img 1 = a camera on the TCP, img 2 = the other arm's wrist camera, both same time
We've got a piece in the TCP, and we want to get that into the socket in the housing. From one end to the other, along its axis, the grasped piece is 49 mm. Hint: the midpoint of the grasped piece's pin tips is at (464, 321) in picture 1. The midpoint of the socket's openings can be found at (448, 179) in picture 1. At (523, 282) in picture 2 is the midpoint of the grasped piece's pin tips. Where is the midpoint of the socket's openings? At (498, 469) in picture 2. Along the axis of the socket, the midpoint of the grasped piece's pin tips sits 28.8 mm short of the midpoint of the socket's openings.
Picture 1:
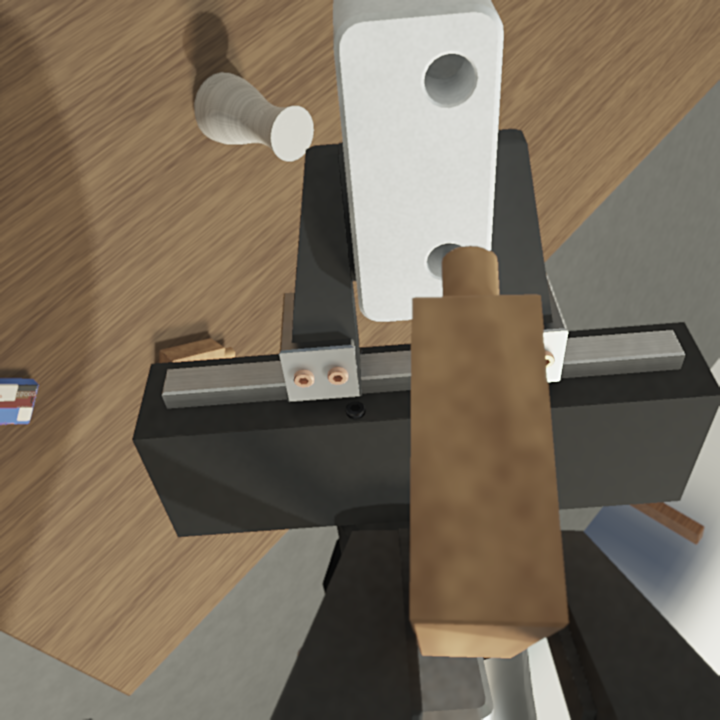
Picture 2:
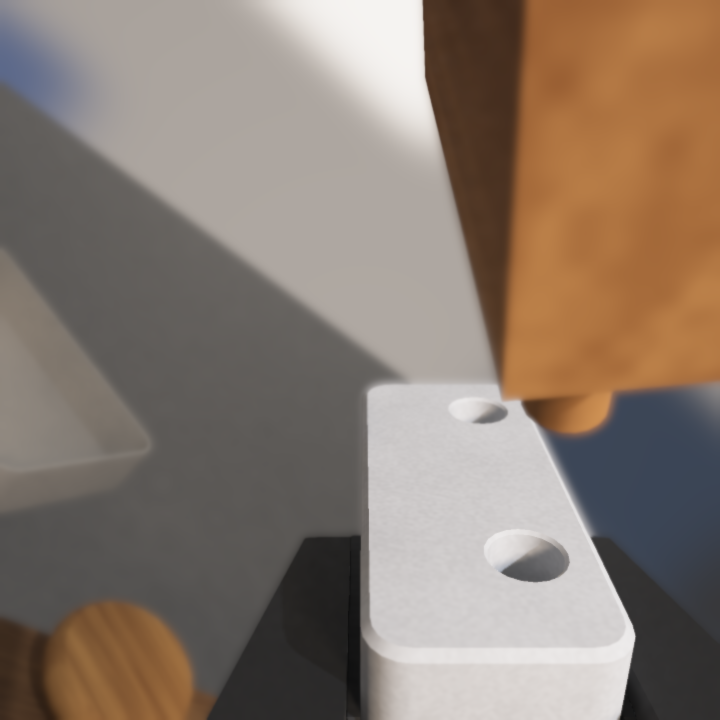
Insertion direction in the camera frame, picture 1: [-0.04, -0.69, 0.73]
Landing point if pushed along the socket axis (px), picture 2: (503, 508)
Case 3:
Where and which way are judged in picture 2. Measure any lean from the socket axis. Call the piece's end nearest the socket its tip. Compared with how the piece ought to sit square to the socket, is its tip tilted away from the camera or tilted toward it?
Away from the camera
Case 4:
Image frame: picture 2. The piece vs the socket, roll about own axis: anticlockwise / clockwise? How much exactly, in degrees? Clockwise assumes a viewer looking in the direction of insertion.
1° anticlockwise
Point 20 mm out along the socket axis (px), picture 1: (463, 241)
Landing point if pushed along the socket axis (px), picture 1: (443, 223)
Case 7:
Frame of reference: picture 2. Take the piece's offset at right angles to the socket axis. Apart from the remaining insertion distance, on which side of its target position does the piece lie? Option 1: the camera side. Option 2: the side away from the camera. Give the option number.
1
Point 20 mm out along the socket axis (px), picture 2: (509, 330)
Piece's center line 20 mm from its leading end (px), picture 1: (467, 439)
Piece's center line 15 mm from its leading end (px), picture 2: (533, 153)
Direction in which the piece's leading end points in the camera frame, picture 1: [0.03, -0.91, 0.42]
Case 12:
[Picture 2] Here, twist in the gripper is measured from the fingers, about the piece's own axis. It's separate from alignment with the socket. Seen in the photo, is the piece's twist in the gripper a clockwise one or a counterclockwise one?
It's a counterclockwise twist.
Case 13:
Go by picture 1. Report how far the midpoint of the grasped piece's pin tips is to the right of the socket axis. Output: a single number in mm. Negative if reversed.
-2.8
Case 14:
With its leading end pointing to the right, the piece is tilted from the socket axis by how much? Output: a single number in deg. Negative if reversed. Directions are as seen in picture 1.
9
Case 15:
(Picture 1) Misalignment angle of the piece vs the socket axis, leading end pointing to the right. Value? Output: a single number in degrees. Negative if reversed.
9
